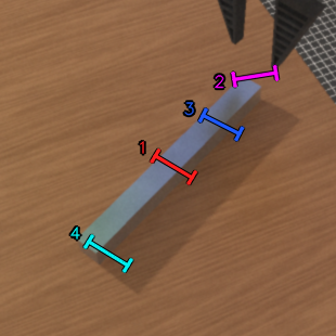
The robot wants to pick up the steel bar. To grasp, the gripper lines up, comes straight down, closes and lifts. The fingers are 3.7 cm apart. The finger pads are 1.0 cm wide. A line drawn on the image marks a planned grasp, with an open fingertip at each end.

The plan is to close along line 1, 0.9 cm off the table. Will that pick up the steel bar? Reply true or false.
true
